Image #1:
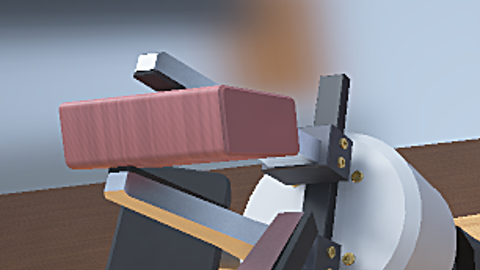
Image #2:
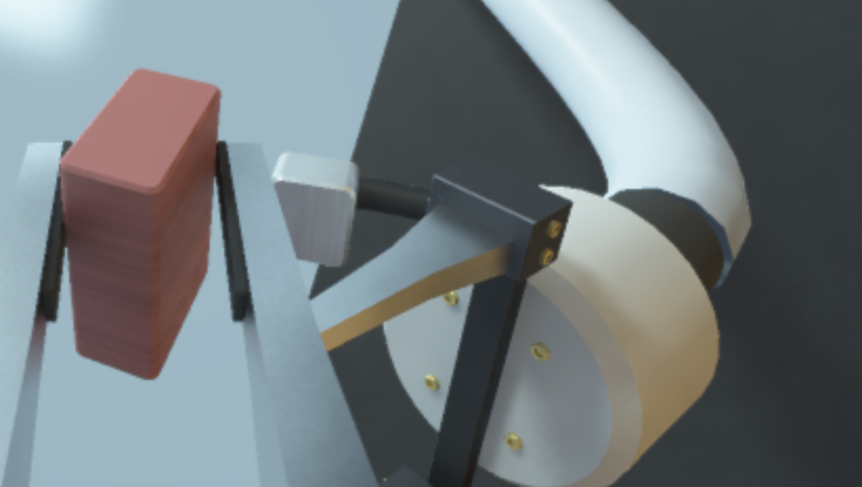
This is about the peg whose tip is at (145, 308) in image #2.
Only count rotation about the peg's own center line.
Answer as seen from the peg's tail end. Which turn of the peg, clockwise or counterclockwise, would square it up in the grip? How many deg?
Counterclockwise, 23 degrees
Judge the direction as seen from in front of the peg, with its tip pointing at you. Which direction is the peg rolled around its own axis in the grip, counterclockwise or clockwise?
Counterclockwise
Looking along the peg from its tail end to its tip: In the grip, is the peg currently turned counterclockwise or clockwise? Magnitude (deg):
Clockwise, 23 degrees
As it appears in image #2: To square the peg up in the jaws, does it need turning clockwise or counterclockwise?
Counterclockwise
